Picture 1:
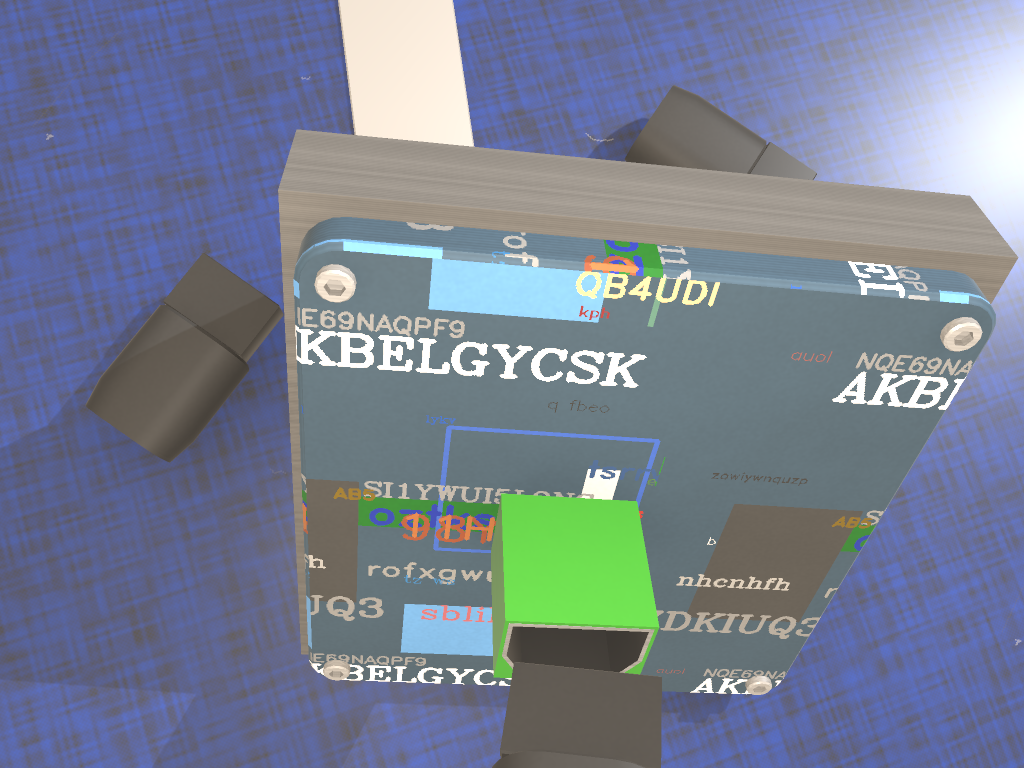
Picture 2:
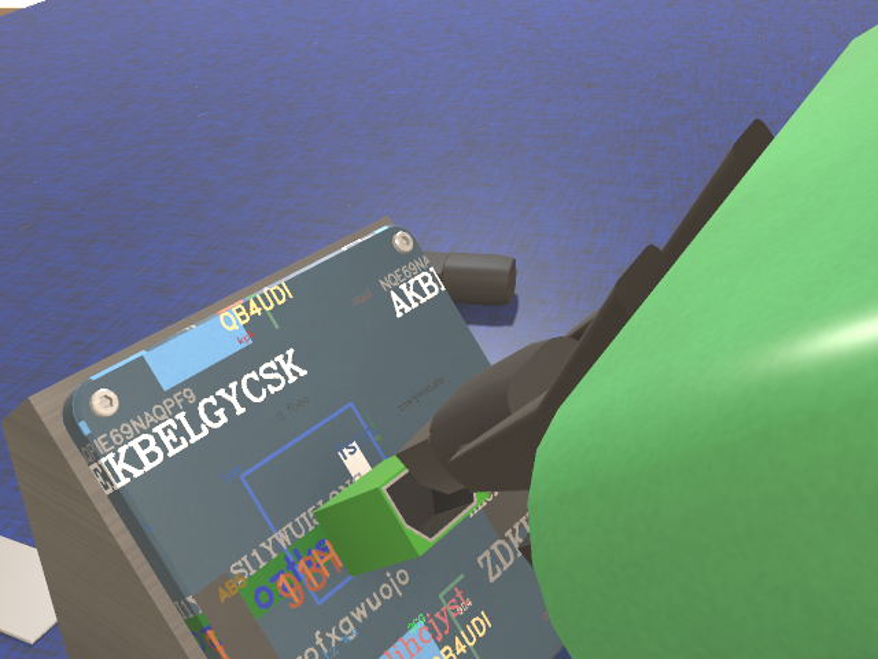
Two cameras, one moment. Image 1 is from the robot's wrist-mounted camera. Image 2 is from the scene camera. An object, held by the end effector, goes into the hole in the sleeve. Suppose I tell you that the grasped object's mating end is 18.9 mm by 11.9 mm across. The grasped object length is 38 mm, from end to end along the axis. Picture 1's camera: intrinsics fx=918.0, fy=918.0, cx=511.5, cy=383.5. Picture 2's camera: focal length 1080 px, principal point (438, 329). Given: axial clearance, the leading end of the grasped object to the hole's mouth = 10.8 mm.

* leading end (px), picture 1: (586, 695)
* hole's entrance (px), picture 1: (574, 653)
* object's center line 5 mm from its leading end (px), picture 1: (583, 729)
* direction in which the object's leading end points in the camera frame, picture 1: [0.14, -0.60, 0.79]
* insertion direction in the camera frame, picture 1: [-0.03, -0.67, 0.74]
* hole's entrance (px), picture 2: (435, 491)
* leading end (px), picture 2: (448, 446)
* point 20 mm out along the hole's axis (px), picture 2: (502, 467)
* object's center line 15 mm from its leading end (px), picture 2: (488, 427)
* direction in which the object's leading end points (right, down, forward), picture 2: [-0.44, 0.30, 0.84]
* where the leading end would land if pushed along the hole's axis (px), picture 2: (414, 460)
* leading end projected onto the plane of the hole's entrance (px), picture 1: (579, 624)
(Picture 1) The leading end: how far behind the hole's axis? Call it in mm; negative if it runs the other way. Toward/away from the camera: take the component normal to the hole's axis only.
-7
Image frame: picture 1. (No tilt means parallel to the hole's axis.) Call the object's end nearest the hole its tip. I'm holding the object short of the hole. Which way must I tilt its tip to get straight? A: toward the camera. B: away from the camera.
A
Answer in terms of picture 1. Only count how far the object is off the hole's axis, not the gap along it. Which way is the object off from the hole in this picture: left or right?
right
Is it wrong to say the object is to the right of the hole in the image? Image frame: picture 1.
No
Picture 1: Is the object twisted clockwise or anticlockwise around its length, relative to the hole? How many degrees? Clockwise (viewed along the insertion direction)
anticlockwise, 9°
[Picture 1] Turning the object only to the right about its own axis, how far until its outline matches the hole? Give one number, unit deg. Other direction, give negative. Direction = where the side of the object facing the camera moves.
9
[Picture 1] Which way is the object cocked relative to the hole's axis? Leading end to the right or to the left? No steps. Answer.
right
